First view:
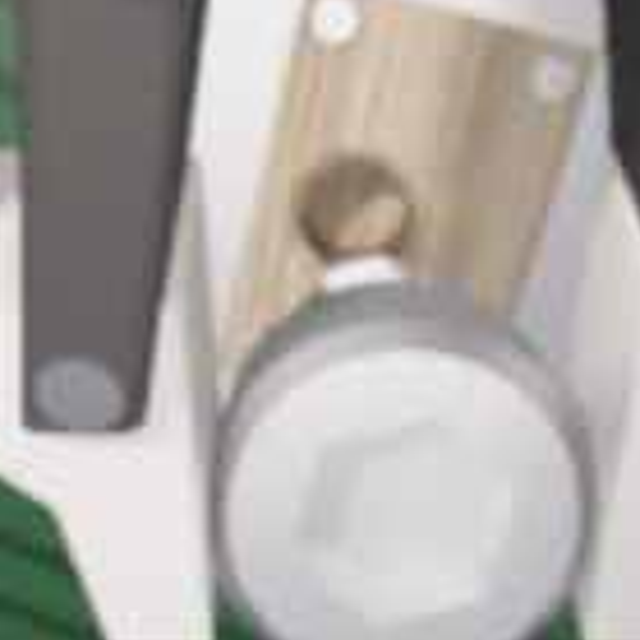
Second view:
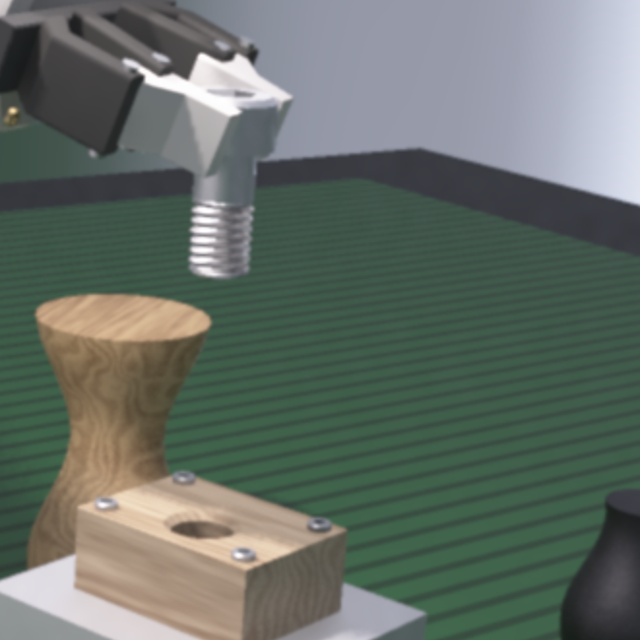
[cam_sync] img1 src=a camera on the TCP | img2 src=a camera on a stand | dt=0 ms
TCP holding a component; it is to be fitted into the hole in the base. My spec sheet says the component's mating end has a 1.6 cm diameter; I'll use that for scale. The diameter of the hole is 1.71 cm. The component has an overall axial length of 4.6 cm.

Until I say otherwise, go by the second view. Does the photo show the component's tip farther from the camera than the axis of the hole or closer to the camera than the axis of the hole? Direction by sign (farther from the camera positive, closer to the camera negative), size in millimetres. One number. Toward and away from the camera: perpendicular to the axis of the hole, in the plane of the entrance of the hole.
0.0
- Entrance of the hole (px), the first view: (357, 219)
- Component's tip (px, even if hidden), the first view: (374, 337)
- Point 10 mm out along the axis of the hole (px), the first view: (359, 231)
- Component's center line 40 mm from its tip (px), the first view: (397, 489)
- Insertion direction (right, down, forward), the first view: [0.00, -0.37, 0.93]
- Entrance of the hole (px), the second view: (202, 524)
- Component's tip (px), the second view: (218, 271)
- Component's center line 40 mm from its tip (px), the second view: (228, 117)
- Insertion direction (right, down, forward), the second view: [-0.07, 0.95, 0.29]
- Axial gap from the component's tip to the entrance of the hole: 69.7 mm
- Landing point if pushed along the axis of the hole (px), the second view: (202, 524)
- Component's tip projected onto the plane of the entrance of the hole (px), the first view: (357, 219)
